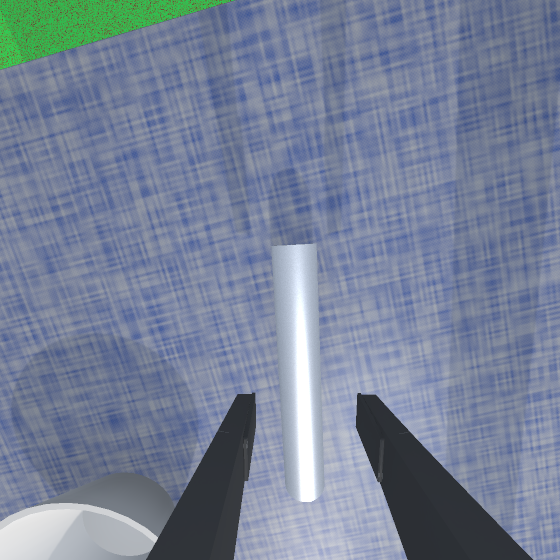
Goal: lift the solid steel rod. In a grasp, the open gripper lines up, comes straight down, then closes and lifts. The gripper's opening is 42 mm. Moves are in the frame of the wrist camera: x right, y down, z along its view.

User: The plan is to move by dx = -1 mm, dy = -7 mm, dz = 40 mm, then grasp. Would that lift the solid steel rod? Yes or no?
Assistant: Yes
